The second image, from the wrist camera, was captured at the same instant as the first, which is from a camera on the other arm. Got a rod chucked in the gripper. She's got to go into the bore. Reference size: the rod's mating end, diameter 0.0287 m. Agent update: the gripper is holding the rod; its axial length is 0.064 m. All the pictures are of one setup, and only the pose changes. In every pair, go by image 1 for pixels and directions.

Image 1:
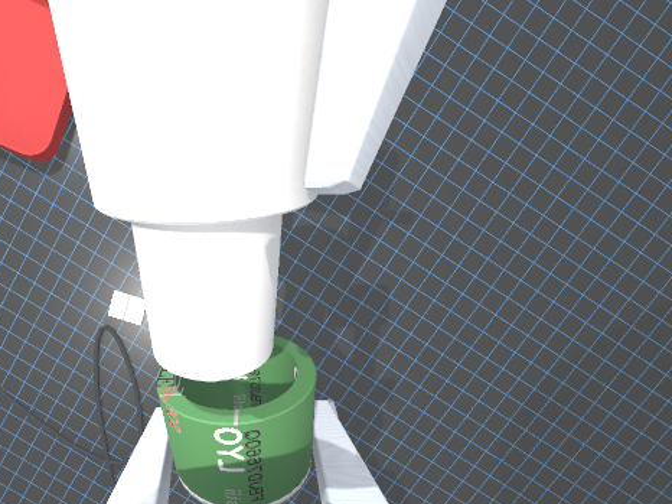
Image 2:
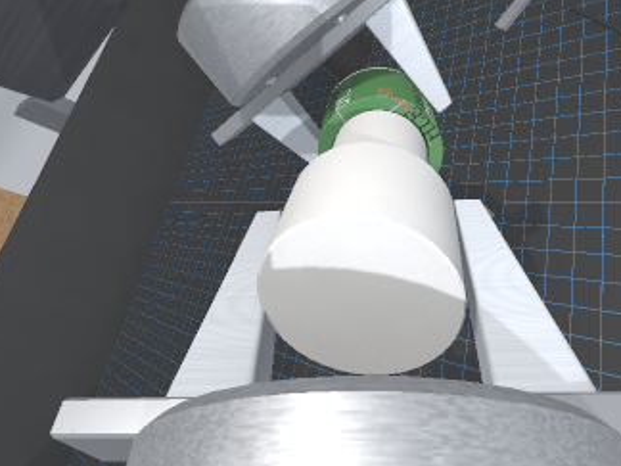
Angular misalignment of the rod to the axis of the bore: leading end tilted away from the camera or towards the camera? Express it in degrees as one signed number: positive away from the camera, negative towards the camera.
4

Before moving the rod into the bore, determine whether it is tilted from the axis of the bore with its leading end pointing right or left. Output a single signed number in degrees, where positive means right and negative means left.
-4

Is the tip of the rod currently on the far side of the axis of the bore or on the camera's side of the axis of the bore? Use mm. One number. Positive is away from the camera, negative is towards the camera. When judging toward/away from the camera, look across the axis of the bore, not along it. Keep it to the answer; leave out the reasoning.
-5
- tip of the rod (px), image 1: (213, 349)
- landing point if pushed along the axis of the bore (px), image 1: (217, 381)

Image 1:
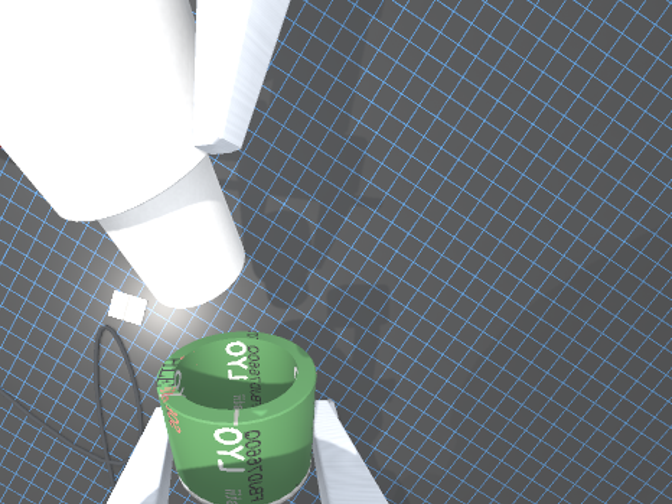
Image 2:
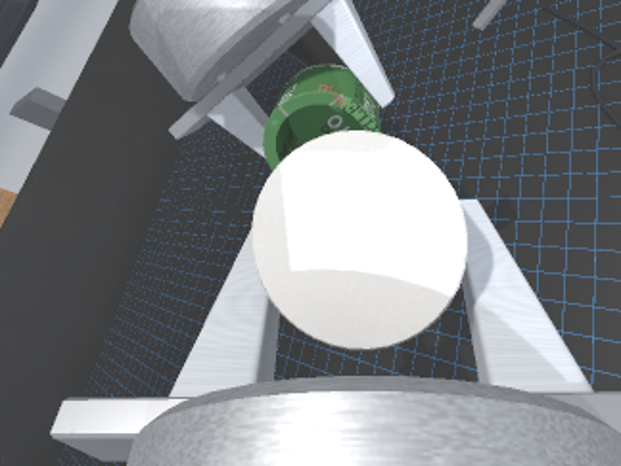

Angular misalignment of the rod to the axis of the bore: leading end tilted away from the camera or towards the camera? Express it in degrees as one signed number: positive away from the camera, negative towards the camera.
23

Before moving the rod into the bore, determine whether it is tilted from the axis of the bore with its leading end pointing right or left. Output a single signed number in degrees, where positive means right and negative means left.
16

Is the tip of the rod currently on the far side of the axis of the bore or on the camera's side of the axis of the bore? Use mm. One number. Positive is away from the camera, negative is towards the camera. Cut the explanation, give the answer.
20
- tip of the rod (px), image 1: (199, 273)
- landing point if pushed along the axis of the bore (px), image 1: (207, 336)

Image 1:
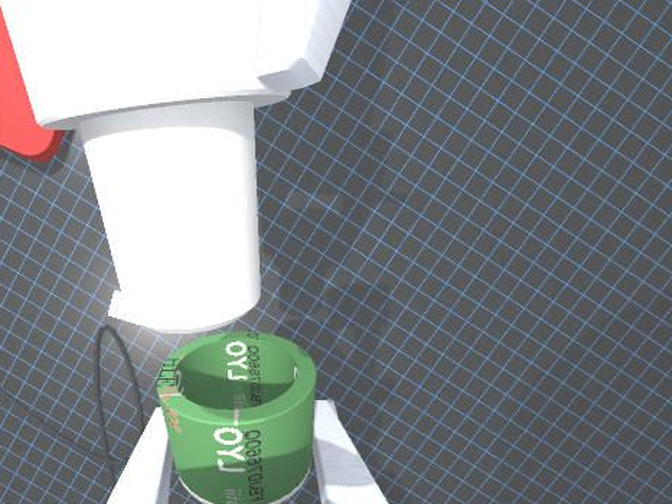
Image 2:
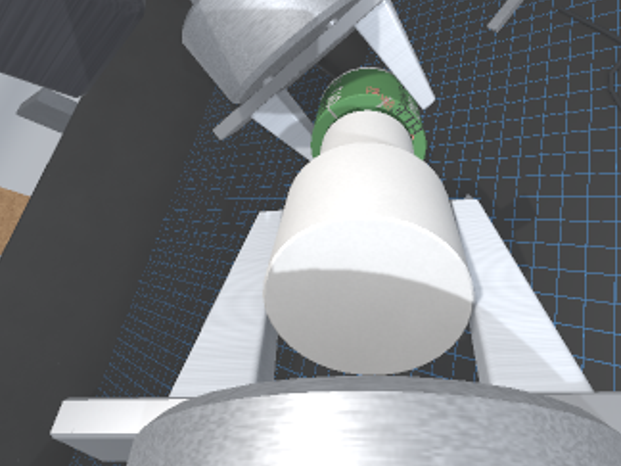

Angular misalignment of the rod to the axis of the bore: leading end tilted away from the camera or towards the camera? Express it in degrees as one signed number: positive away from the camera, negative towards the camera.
0

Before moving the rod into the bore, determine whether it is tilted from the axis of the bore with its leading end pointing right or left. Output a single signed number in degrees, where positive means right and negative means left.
0

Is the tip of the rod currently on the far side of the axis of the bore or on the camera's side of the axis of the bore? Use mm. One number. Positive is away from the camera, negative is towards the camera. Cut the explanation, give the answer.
-8
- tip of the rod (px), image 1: (194, 306)
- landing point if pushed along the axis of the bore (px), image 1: (206, 389)

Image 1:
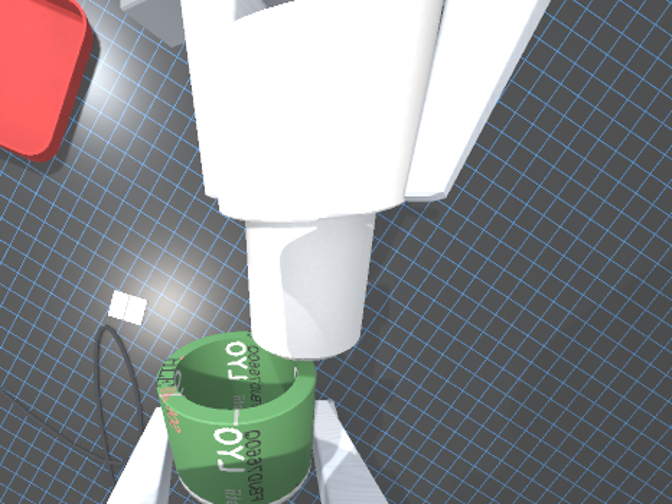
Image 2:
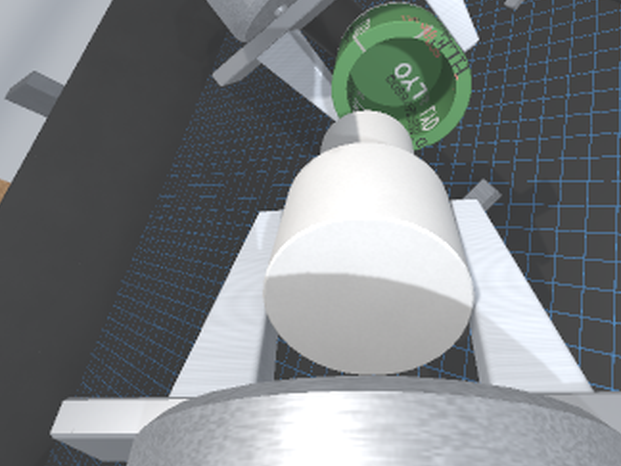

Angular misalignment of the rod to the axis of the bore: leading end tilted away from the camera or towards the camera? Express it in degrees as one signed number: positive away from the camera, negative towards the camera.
0

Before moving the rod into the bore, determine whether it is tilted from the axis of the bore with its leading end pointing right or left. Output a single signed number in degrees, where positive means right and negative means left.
0

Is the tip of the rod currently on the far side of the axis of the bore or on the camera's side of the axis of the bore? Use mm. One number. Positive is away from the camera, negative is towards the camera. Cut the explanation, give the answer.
9
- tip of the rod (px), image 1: (303, 336)
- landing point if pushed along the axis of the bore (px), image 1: (303, 349)
